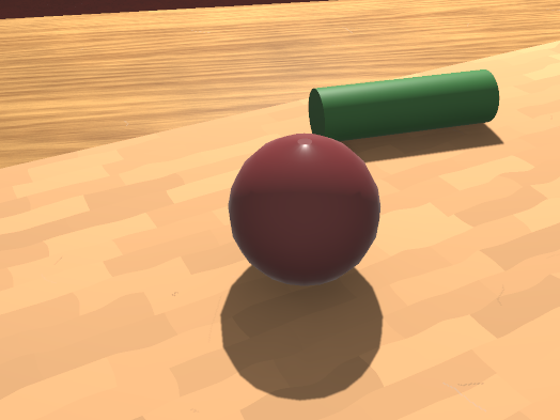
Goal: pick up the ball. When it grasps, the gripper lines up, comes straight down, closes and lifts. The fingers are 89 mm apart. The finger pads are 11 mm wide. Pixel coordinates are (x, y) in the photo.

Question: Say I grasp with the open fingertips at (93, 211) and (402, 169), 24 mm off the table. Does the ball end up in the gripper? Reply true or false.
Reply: true
